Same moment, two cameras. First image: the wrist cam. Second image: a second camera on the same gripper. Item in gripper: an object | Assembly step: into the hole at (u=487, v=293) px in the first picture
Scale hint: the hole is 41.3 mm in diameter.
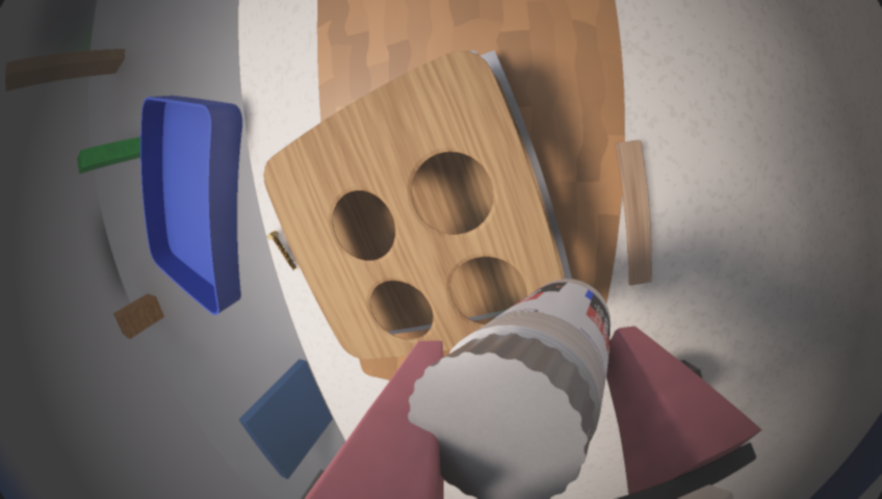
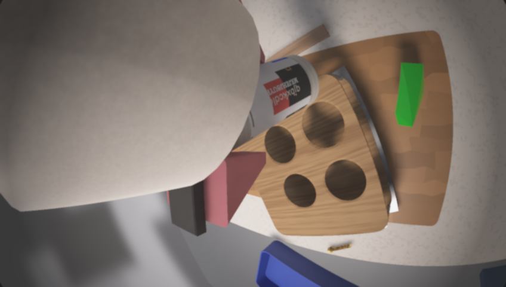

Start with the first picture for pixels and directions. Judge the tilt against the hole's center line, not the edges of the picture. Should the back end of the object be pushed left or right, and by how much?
Right, 15°
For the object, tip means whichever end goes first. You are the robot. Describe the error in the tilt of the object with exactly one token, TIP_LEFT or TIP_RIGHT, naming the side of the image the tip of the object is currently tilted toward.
TIP_RIGHT
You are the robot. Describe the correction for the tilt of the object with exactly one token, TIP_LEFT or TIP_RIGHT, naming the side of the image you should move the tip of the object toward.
TIP_LEFT
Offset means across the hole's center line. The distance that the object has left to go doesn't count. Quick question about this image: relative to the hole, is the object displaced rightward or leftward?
It's displaced rightward.
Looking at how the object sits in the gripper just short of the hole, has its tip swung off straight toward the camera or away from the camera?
Its tip has swung 16° away from the camera.
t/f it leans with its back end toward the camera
true
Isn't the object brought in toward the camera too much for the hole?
Yes
